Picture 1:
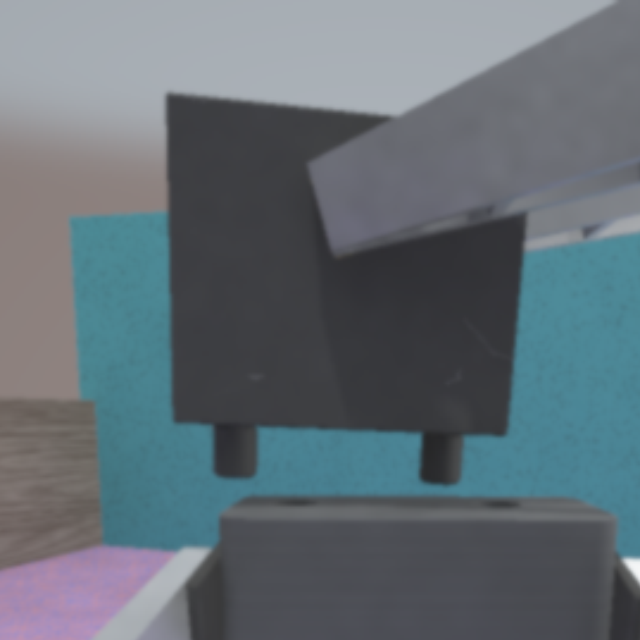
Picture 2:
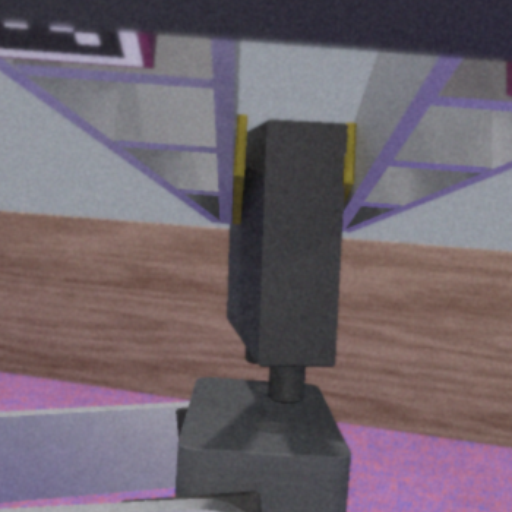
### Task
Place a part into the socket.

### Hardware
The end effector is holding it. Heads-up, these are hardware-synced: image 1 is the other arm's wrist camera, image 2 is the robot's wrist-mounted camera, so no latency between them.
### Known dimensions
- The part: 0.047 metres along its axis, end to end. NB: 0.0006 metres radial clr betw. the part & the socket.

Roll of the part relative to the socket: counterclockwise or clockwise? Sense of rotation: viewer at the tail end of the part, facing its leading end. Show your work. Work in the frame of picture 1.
Across its leading end, its midline runs from (213, 476) to (459, 483)
Matched to the socket, that would run from (215, 474) to (461, 485)
So it's rolled about 7° counterclockwise
Final answer: counterclockwise
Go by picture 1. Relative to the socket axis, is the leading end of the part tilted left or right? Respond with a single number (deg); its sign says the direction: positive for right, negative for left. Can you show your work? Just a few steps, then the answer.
Leading end at (339, 480)
30 mm back along its center line: (346, 262)
If it were straight, that would be at (338, 263)
The difference has a component of 8.9 px right
At about 7.18 px/mm, that's 8.9 / 7.18 = 1.2 mm
Its tail end leans asin(1.2 / 30) = 2° that way, so its leading end points left
Final answer: -2
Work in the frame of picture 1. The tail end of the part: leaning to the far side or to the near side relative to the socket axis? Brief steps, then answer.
If it were straight, the part would be seen about 85° from end-on
It's seen about 83° from end-on
Its tail end leans 85 - 83 = 2° to the near side, so its leading end points to the far side
Final answer: near side
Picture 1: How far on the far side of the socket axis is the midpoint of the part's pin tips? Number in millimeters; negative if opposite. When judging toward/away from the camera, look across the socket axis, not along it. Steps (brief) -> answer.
Picture 1: leading end at (339, 480), socket at (394, 503)
Picture 2: leading end at (271, 379), socket at (270, 406)
Let g be the gap along the axis, d the offset away from picture 1's camera, and s the offset to the right in picture 1
s ≈ -8.2 mm
In picture 1 it looks 3.4 mm out along the axis: 0.99 g + 0.12 d = 3.4
In picture 2 it looks -0.2 mm across the axis (right is positive): 1.0 d + 0.06 s = -0.2
Solving: g = 3.4 mm, d = 0.3 mm
Final answer: +0.3
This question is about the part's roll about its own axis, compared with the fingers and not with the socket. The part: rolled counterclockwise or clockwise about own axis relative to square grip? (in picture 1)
counterclockwise
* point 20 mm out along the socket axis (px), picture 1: (395, 364)
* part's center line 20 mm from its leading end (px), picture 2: (275, 276)
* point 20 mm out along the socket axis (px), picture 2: (278, 297)
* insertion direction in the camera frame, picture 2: [-0.07, 0.99, 0.11]
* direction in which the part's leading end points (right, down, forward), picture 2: [-0.04, 0.99, 0.15]
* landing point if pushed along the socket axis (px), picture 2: (270, 396)
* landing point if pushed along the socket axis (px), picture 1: (339, 503)
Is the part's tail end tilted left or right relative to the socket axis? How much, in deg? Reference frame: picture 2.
2 degrees left
